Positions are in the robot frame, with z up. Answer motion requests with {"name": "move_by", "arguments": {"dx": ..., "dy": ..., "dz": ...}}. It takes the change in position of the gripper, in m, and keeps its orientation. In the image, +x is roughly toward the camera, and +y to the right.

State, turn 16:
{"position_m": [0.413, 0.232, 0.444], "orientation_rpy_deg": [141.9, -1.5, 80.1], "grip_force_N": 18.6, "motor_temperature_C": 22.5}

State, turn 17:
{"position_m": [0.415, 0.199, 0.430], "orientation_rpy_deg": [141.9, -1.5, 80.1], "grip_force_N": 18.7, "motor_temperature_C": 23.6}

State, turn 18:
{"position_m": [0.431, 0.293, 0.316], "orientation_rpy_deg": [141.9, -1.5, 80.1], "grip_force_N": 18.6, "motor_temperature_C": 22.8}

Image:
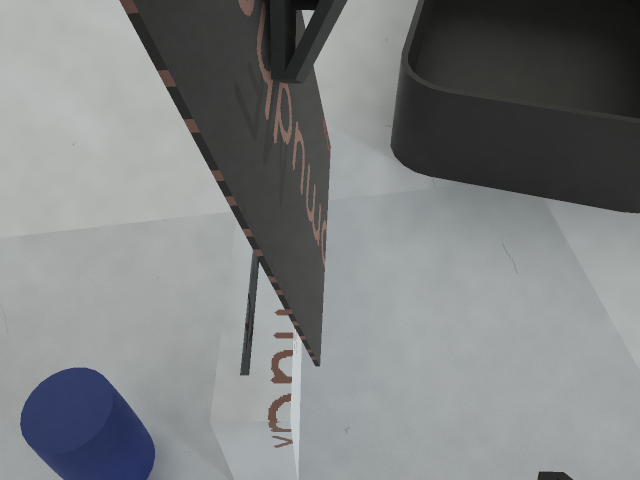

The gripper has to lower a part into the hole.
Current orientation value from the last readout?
[141.9, -1.5, 80.1]
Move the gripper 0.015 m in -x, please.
{"name": "move_by", "arguments": {"dx": -0.015, "dy": 0.000, "dz": 0.000}}
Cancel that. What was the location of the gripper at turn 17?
[0.415, 0.199, 0.430]
